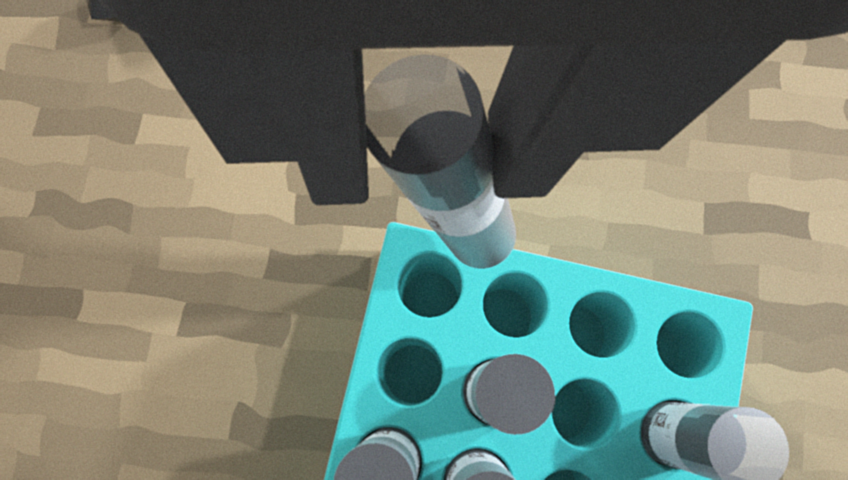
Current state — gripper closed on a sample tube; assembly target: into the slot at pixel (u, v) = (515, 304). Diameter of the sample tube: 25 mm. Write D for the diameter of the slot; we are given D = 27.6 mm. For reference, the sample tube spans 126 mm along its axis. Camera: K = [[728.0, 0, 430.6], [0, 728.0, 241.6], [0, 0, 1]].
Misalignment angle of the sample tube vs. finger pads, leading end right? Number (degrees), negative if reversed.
+13
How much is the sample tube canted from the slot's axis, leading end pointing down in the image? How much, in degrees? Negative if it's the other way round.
-1
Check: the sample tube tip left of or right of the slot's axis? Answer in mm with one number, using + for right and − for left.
-16
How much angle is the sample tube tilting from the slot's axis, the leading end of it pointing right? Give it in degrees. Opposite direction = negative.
+9
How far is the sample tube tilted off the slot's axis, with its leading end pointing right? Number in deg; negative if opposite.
+9
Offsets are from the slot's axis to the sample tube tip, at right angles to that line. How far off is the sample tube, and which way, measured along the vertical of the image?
21 mm toward the top
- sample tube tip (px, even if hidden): (481, 235)
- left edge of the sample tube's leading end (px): (451, 236)
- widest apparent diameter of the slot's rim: 67 px
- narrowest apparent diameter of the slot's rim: 65 px
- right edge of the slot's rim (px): (548, 304)
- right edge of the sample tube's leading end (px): (512, 234)
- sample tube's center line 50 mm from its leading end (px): (465, 203)
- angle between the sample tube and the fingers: 13°
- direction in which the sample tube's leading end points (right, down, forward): [0.16, 0.18, 0.97]
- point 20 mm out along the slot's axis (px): (521, 298)
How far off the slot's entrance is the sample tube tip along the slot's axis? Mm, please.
Can't tell exactly from nearly end-on: probably 22 to 54 mm. A look from the side would settle it.
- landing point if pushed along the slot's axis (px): (475, 256)
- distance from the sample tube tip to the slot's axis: 26 mm
